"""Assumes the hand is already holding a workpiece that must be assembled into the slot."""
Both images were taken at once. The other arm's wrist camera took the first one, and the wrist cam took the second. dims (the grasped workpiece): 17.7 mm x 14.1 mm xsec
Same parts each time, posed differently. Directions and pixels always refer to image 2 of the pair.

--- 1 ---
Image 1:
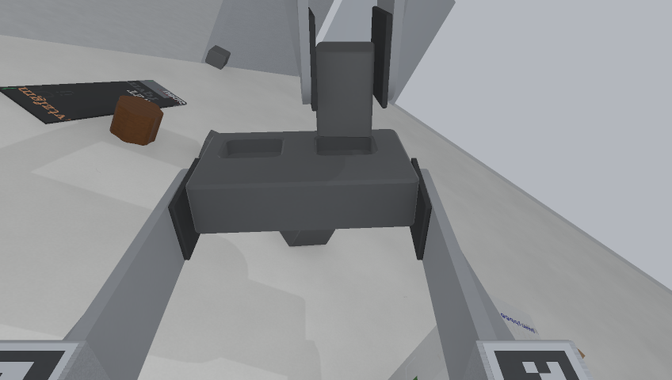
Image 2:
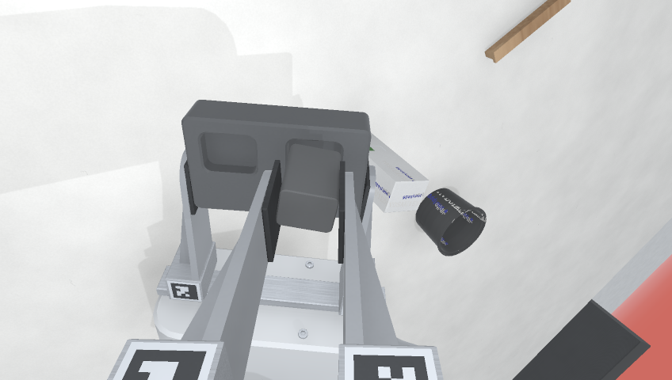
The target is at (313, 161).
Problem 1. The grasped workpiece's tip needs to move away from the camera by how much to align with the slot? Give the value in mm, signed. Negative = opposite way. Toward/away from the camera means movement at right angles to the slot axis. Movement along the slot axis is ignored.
1.8
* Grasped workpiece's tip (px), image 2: (313, 163)
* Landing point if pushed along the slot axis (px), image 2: (314, 157)

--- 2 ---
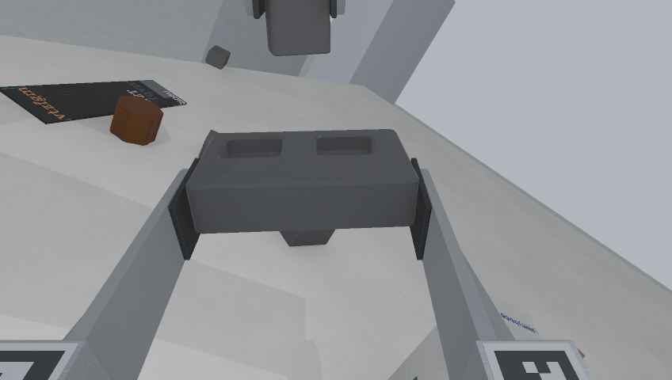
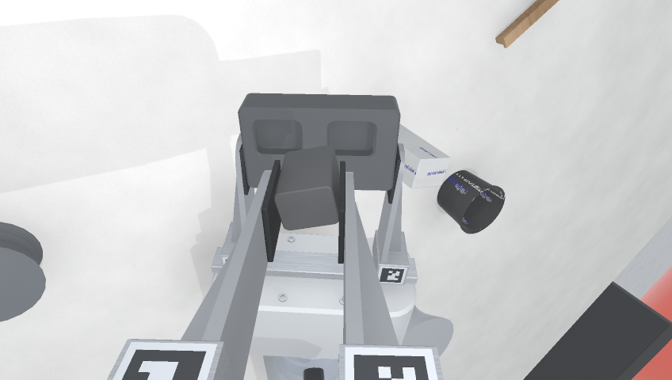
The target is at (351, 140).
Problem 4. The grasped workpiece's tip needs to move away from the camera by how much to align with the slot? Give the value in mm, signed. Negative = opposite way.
4.7
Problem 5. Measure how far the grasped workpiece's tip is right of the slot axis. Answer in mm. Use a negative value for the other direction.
-14.3
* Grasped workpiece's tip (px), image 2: (312, 165)
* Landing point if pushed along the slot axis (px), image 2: (317, 128)

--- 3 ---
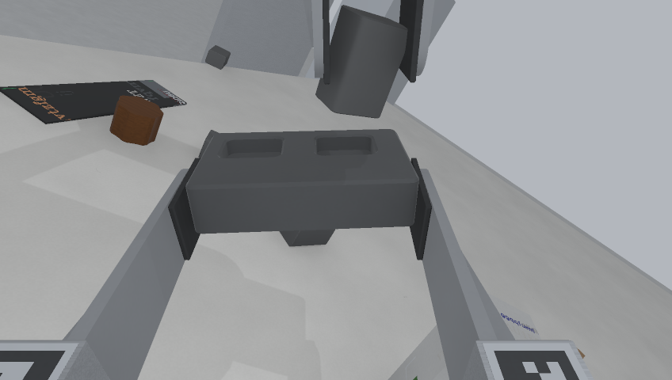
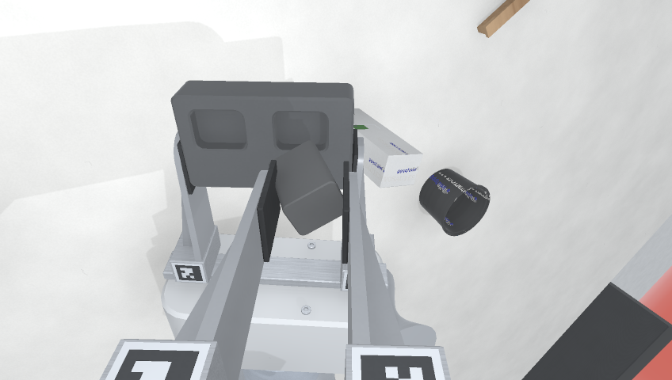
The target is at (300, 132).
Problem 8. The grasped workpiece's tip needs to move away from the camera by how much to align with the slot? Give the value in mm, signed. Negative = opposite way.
-5.1
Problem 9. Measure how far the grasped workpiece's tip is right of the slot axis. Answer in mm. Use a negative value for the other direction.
1.3
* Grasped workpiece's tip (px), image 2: (298, 165)
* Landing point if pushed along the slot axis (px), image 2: (301, 145)

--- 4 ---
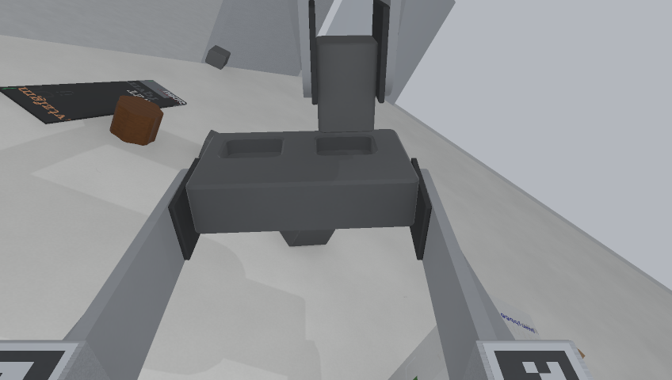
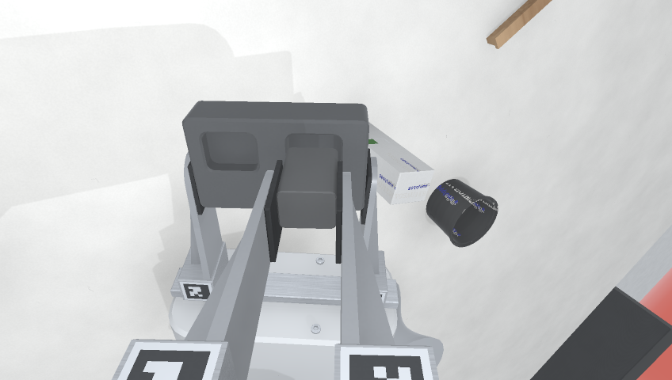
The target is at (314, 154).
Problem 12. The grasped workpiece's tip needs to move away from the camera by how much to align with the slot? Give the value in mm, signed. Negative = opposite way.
0.0
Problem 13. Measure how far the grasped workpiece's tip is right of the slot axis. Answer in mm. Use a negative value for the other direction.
0.0
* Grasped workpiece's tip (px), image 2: (312, 164)
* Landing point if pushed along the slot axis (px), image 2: (314, 154)

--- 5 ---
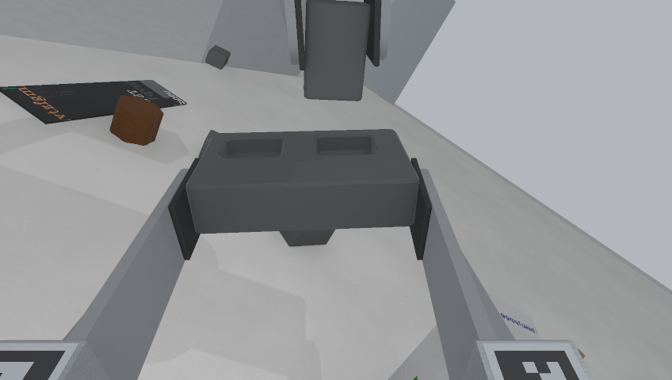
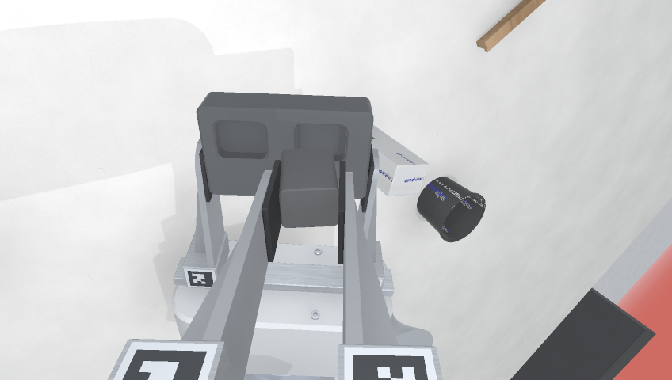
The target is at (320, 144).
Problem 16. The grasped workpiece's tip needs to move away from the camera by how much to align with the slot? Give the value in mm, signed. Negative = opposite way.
0.1
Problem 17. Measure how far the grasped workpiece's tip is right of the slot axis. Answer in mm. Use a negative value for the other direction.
-4.3
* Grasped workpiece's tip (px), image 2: (307, 165)
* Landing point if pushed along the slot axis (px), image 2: (310, 143)
